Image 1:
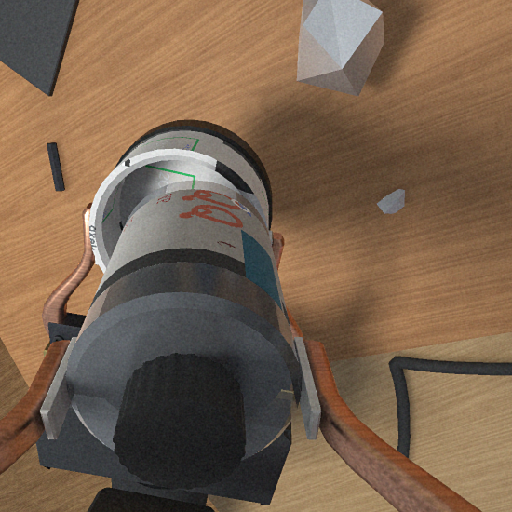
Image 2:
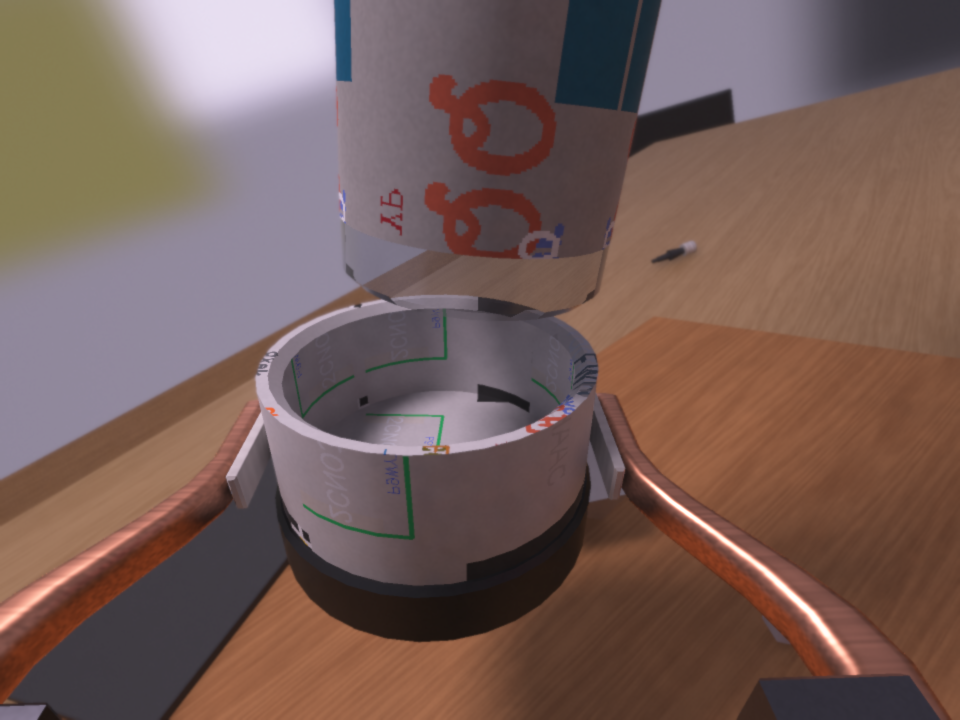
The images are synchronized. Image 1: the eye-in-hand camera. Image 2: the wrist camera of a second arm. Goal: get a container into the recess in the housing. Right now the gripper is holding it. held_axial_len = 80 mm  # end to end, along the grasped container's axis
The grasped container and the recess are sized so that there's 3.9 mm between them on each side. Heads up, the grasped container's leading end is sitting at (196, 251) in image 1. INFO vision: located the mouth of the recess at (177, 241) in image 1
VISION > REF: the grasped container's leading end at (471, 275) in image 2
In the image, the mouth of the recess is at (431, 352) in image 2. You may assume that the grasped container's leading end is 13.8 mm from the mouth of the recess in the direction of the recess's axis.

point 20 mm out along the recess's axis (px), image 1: (167, 268)
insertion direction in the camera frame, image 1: [0.10, -0.54, 0.83]
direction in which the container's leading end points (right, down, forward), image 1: [0.01, -0.55, 0.84]
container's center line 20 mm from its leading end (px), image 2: (482, 162)
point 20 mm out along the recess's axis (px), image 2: (426, 249)
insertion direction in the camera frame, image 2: [0.00, 0.89, 0.46]
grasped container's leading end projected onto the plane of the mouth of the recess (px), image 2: (472, 342)
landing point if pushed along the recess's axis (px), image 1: (201, 234)

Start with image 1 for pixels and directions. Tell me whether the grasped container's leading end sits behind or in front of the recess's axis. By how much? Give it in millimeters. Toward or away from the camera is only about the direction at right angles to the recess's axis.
5.7 mm in front

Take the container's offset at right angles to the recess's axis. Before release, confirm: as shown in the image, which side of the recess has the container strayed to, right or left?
Right

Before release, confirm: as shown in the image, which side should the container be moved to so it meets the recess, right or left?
Left

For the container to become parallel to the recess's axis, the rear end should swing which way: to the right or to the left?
left

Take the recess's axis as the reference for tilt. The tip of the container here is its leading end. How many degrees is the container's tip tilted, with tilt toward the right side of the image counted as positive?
-5°
